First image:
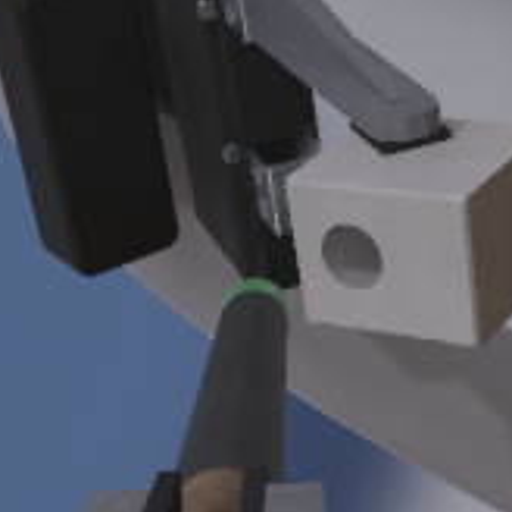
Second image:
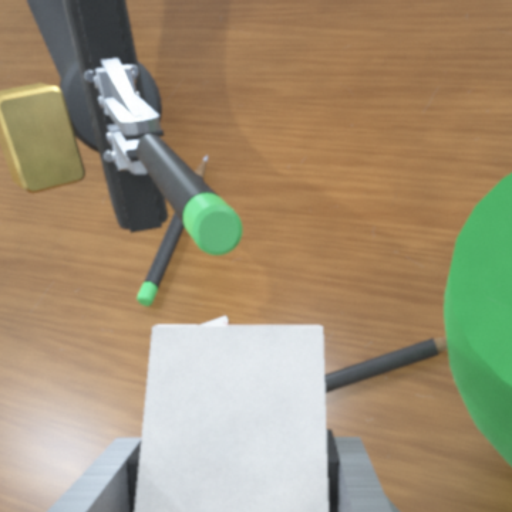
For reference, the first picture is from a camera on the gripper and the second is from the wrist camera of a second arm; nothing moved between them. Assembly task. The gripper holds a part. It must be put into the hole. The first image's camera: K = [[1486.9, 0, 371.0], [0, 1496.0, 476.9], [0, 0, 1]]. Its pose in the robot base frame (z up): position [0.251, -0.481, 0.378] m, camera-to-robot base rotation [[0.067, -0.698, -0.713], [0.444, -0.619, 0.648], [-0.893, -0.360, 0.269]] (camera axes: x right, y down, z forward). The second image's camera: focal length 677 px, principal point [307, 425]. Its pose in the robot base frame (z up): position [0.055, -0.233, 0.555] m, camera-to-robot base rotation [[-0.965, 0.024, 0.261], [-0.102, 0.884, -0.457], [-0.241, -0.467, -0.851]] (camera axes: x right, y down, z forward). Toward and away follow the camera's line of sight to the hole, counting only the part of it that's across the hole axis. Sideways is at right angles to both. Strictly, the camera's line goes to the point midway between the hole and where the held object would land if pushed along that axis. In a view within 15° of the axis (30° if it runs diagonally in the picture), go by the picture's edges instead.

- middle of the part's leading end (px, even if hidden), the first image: [256, 309]
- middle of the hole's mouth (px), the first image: [351, 257]
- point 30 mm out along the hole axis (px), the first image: [255, 337]
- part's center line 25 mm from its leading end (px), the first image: [251, 339]
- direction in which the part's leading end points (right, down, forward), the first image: [-0.05, -0.27, 0.96]
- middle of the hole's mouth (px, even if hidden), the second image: [238, 360]
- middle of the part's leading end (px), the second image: [218, 231]
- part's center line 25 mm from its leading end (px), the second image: [196, 204]
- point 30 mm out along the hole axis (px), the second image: [243, 227]
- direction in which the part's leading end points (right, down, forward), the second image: [0.31, 0.48, -0.82]
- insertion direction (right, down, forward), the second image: [0.02, 0.91, -0.42]
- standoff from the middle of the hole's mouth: 29.6 mm
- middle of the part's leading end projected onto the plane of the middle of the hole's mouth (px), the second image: [212, 363]
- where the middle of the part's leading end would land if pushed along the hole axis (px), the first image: [353, 231]

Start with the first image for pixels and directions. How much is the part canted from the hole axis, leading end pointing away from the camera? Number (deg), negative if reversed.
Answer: 38

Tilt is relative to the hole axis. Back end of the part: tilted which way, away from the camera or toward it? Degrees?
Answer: Toward the camera, 38°

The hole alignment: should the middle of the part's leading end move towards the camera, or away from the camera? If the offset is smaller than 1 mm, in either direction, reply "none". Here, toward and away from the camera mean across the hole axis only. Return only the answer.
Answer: away
